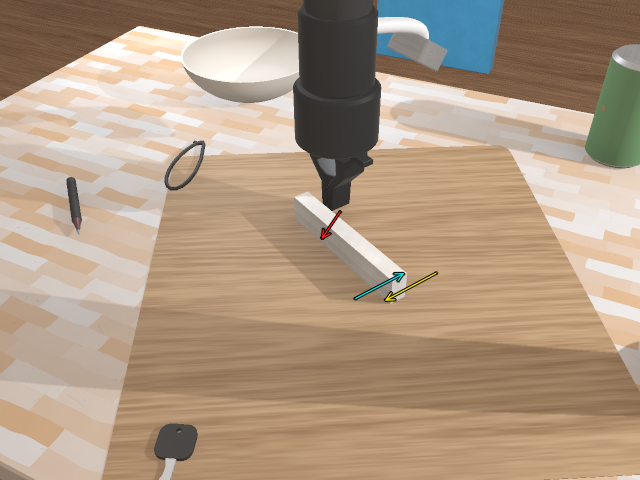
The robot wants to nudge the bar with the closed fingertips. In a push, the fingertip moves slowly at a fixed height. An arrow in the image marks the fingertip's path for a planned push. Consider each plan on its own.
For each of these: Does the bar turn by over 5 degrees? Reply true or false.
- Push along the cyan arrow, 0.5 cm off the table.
true
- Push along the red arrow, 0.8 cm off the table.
true
